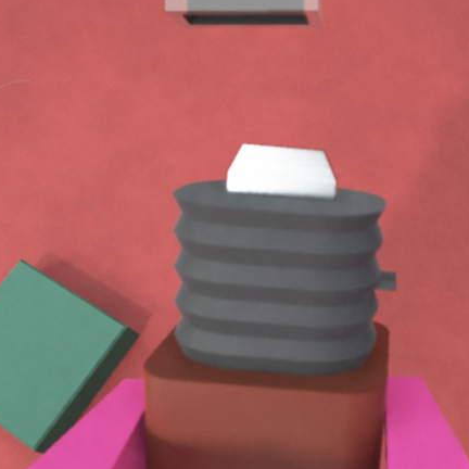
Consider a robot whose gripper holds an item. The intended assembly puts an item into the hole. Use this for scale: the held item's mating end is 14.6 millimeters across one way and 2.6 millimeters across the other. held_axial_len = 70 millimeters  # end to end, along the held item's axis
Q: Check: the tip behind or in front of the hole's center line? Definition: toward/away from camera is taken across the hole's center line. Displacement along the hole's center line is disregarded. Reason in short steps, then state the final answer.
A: Tip at (284, 147), hole at (247, 20)
Gap along the axis ≈ 16.5 mm
Pushed straight in, it lands at (282, 23)
Its miss has a component of 1.7 px away from the viewer
Scale that way ≈ 2.37 px/mm
Offset = 1.7 / 2.37 = 0.7 mm
Answer: behind
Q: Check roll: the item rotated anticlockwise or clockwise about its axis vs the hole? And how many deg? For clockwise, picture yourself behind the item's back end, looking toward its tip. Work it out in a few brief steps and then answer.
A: Across its tip, its midline runs from (245, 144) to (323, 150)
Matched to the hole, that would run from (244, 144) to (323, 150)
So it's rolled about 2° anticlockwise
Answer: anticlockwise, 2°
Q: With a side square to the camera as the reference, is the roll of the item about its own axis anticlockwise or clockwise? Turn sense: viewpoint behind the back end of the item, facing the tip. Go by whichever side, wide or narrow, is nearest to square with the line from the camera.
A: anticlockwise
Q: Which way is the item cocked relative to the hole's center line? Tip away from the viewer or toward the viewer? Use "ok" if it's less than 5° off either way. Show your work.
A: If it were straight, the item would be seen about 82° from end-on
It's seen about 97° from end-on
Its back end leans 97 - 82 = 15° away from the viewer, so its tip points toward the viewer
Answer: toward
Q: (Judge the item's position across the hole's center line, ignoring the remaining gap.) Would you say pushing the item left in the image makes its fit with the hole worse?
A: No
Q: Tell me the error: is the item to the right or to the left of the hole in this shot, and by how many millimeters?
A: To the right, 4.6 millimeters
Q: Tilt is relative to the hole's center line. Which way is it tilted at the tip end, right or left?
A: right
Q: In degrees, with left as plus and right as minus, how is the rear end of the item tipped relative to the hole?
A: +2°
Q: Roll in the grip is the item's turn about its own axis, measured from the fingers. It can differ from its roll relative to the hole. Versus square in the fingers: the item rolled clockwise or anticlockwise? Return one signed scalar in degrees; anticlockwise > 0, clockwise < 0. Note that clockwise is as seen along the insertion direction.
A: 2
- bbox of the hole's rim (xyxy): [187, 16, 304, 23]
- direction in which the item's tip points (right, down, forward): [0.08, -0.95, -0.30]
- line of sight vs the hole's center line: 73°
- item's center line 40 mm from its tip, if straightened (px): (288, 437)
